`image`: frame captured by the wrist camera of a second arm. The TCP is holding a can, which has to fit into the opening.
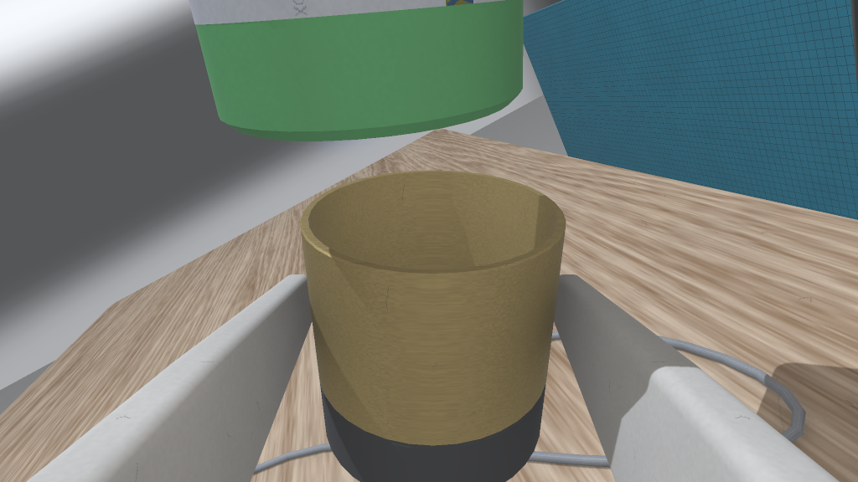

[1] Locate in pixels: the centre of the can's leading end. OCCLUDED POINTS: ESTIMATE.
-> (374, 105)
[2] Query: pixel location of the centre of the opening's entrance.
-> (433, 210)
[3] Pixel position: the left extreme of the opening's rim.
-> (310, 212)
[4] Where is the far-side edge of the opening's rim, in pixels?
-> (427, 172)
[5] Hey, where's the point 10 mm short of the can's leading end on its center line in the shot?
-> (368, 51)
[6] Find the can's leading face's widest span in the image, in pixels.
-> 280 px
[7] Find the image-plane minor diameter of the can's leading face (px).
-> 53 px
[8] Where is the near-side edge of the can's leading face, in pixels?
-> (365, 138)
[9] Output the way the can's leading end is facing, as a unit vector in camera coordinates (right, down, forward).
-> [0.07, 0.90, 0.43]
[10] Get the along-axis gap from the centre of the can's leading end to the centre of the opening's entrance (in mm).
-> 27.8 mm
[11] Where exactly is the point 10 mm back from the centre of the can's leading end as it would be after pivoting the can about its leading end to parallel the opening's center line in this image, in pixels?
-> (372, 51)
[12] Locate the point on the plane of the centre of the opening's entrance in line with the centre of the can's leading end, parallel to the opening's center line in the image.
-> (381, 232)
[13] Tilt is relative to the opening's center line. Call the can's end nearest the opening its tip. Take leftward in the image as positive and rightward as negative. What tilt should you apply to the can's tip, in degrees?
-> 4°
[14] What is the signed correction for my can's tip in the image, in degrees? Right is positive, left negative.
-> -4°
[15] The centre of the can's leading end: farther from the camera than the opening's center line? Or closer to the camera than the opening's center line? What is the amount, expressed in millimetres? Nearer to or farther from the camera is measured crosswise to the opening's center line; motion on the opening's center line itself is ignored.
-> Closer, 12.5 mm
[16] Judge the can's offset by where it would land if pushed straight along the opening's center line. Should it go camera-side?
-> No.
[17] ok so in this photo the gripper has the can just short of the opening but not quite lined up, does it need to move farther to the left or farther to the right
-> farther to the right
